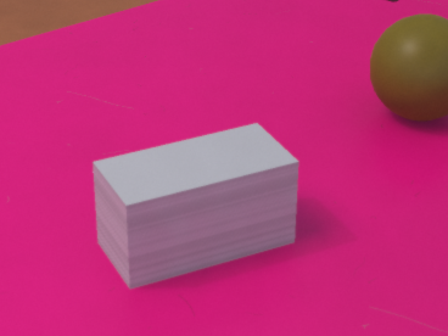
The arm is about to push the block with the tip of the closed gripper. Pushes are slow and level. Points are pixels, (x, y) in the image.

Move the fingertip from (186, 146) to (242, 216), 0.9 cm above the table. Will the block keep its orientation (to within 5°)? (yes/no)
no
